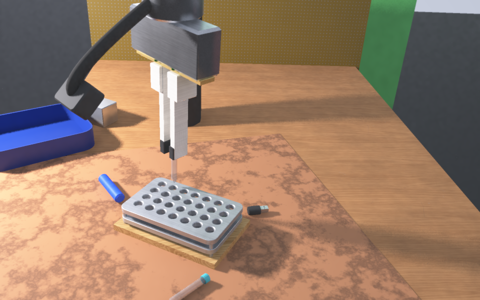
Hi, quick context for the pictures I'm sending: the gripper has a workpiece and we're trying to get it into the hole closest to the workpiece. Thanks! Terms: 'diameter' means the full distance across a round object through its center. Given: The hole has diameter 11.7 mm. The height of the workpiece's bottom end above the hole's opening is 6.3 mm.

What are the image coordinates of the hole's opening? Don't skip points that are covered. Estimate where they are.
[173, 187]

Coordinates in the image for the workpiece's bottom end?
[174, 182]

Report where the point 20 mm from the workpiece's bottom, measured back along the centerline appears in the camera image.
[174, 170]

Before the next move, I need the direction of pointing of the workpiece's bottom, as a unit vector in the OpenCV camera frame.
[-0.07, 0.85, 0.52]

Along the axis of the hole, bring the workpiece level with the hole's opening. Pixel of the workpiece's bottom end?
[174, 186]
